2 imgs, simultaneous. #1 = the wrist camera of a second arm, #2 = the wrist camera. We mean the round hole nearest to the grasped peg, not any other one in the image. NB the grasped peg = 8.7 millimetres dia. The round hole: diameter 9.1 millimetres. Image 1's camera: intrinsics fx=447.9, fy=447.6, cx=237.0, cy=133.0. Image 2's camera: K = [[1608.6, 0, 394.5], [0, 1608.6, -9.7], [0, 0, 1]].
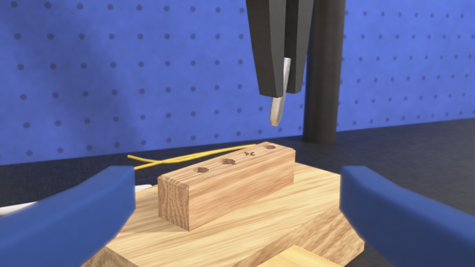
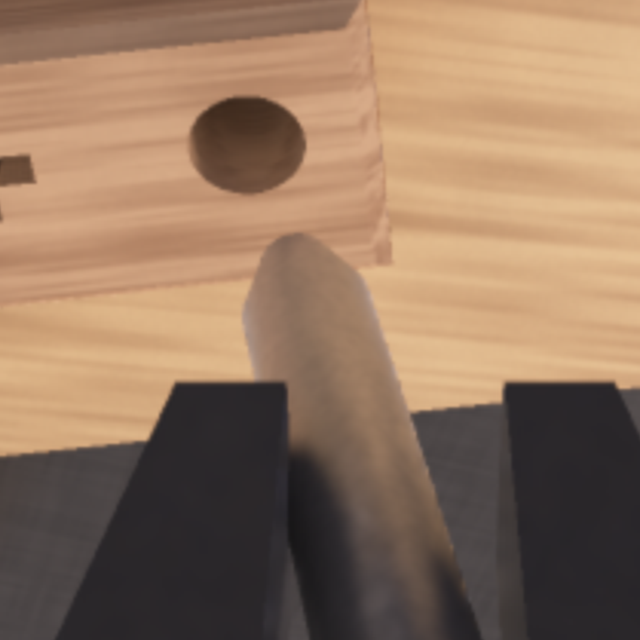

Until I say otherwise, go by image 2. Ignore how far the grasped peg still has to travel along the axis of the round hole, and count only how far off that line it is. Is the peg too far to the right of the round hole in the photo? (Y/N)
Y
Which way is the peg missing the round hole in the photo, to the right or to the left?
It's missing it to the right.
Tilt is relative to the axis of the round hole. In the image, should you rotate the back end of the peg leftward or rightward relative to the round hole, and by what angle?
Leftward, 9°
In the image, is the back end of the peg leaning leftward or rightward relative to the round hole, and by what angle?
Rightward, 9°
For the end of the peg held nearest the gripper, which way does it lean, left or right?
right
